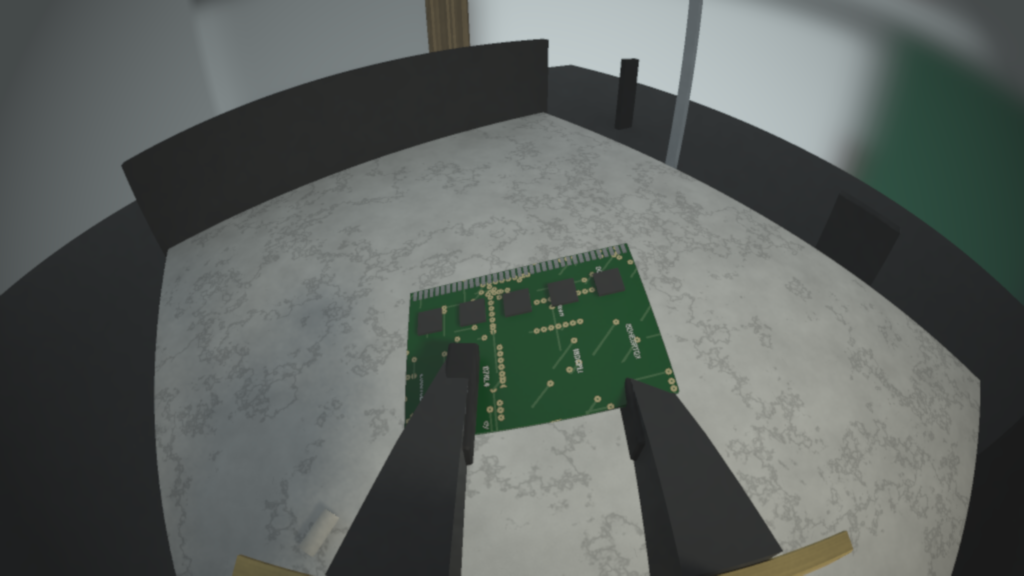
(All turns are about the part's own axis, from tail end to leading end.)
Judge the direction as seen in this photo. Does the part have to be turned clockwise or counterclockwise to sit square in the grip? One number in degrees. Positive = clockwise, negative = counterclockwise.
13

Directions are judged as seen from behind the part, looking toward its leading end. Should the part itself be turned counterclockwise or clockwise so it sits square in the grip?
Clockwise

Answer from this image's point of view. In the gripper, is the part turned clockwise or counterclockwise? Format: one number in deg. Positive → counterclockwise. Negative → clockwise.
13

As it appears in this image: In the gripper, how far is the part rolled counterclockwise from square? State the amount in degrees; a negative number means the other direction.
13
